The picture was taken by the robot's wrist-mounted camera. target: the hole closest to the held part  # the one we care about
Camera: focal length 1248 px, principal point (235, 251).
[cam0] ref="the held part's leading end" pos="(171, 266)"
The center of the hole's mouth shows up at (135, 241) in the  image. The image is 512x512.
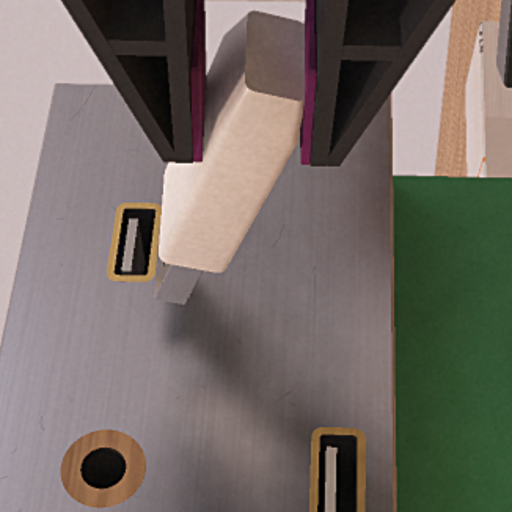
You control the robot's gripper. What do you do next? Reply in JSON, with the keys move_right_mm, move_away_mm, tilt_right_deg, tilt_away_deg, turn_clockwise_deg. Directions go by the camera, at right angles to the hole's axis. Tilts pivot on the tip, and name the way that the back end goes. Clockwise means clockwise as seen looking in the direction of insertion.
{"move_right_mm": -4.7, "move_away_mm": 9.8, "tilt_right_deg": -18, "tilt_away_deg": 7, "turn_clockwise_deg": 2}

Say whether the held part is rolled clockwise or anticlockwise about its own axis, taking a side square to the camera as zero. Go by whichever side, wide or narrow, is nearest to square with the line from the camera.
Anticlockwise
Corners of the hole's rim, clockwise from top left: (123, 208), (156, 208), (147, 276), (113, 275)
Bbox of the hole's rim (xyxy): [113, 208, 156, 276]
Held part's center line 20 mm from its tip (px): (210, 187)
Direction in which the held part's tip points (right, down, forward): [-0.29, 0.51, 0.81]
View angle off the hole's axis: 37.4°
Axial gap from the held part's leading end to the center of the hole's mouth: 0.58 cm
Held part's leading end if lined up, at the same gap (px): (131, 217)
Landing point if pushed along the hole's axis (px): (175, 289)
